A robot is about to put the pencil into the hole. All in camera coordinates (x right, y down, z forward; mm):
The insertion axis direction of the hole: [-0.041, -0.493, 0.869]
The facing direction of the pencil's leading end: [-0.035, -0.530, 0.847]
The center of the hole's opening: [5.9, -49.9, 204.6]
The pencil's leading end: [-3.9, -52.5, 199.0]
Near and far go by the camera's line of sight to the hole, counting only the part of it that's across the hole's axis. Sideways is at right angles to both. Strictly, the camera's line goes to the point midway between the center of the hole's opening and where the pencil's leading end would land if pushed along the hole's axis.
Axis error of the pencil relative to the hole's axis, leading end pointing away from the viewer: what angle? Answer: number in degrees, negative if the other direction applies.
-2.4
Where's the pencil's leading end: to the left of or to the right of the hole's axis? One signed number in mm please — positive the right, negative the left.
-9.0
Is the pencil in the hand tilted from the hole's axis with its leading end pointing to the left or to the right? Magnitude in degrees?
0.7° right
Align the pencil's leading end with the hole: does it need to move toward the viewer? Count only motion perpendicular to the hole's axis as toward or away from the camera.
no
